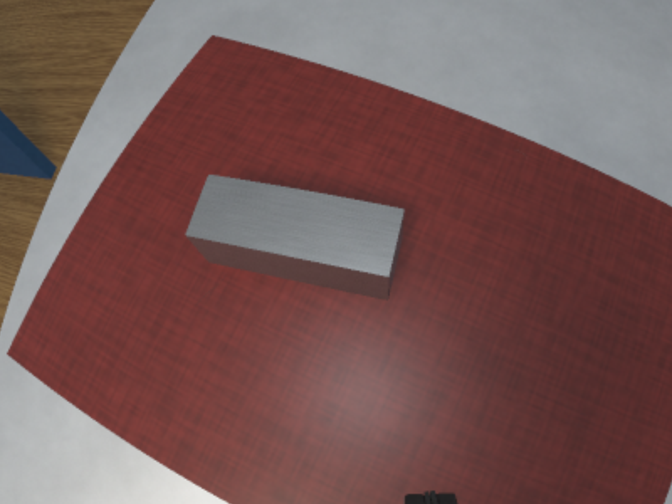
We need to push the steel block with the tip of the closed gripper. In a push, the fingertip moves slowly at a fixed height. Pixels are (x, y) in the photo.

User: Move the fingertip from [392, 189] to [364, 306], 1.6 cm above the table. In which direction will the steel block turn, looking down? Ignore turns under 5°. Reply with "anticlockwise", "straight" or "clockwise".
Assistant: clockwise
